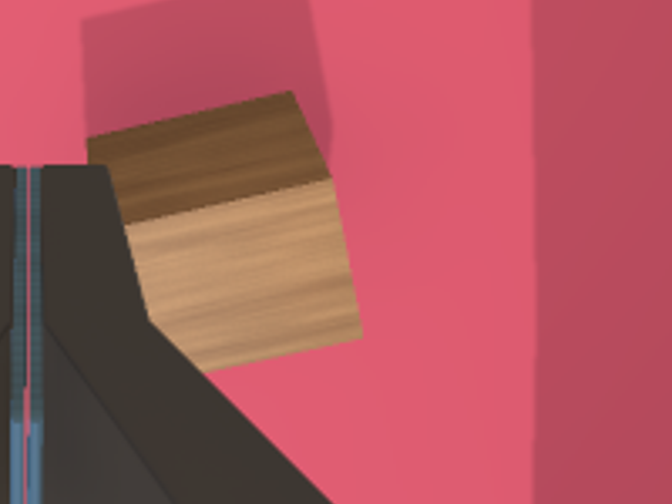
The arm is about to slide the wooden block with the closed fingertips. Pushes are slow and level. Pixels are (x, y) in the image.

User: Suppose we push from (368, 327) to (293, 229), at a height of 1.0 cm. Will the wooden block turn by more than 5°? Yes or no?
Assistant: Yes
